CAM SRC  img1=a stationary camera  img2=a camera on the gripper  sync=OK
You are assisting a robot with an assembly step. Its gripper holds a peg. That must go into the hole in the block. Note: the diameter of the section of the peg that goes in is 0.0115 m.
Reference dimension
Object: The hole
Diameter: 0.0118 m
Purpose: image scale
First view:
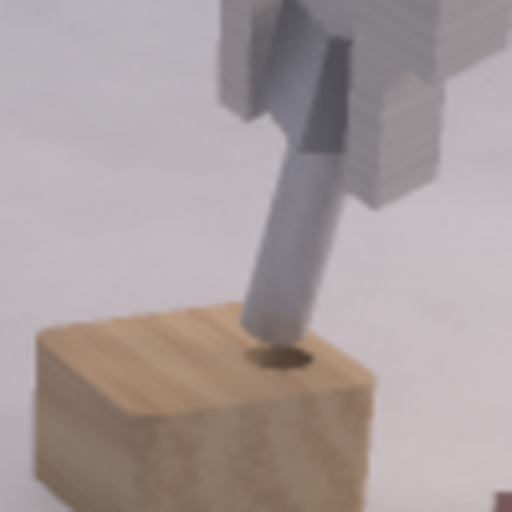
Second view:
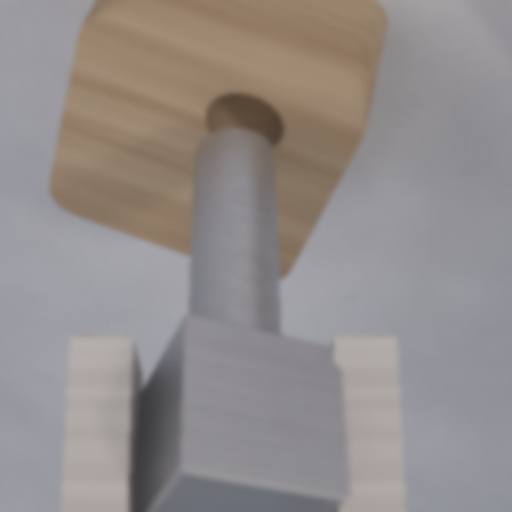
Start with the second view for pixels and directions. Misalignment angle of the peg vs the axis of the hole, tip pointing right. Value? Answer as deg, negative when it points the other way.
-13
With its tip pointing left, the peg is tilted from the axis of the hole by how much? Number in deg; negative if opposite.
13
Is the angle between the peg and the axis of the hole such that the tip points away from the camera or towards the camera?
Away
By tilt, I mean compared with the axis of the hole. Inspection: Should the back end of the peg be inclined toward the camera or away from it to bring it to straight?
The back end should be inclined 5° away from the camera.
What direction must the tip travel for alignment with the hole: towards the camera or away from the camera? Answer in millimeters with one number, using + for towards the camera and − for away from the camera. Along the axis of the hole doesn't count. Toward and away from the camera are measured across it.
2
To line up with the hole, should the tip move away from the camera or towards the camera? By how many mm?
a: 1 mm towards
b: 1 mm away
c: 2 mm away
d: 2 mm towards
d
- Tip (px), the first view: (272, 327)
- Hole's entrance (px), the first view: (279, 357)
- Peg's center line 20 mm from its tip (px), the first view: (302, 221)
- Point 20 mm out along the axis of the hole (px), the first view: (287, 242)
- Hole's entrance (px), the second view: (244, 123)
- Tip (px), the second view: (234, 158)
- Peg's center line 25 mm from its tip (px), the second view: (234, 295)
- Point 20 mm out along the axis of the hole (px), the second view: (210, 224)
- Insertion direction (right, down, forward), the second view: [0.23, -0.75, 0.62]
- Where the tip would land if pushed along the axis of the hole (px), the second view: (243, 132)
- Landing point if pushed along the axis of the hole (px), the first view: (270, 359)
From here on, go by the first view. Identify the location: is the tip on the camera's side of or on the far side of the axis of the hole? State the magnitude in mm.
1 mm to the camera's side
